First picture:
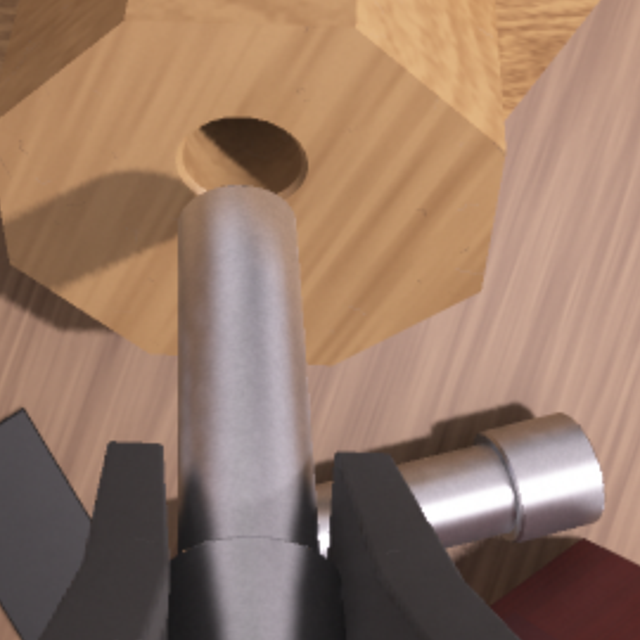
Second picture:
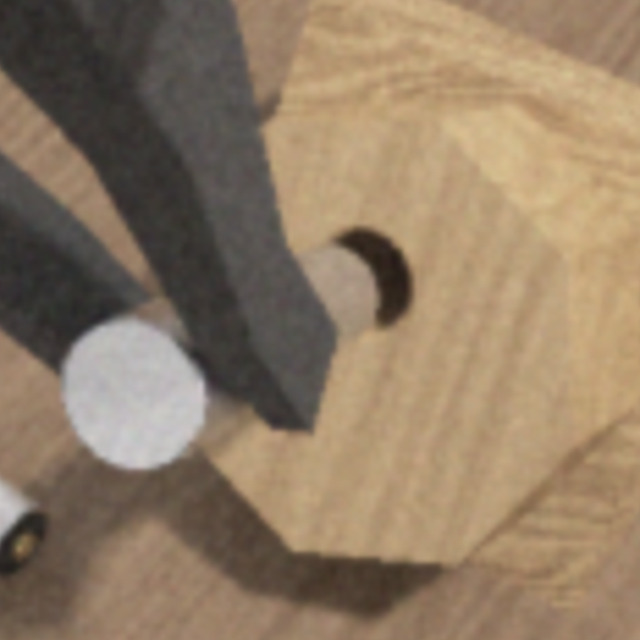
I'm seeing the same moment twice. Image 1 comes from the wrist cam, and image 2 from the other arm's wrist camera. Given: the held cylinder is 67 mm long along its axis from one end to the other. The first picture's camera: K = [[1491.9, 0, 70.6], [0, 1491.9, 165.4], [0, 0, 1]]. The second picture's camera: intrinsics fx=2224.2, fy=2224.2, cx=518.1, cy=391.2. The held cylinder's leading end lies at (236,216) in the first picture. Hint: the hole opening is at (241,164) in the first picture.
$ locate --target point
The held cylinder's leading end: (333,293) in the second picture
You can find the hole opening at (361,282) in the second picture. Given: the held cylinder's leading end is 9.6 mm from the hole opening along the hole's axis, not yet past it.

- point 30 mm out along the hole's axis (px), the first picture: (224,340)
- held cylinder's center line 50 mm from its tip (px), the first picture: (248,561)
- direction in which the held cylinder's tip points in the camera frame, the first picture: [0.05, -0.72, 0.69]
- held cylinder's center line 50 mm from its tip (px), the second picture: (191,365)
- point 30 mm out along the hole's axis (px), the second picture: (268,319)
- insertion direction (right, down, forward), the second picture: [0.38, -0.22, 0.90]
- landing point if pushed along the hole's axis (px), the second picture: (361,282)
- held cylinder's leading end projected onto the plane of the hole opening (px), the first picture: (241,164)
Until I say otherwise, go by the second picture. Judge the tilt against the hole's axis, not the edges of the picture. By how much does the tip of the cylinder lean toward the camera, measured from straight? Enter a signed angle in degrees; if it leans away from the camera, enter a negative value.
-5.0°
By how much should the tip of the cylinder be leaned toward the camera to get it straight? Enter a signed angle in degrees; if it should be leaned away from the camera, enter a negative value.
5.0°
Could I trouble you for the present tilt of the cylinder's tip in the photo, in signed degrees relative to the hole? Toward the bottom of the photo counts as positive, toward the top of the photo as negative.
-2.3°
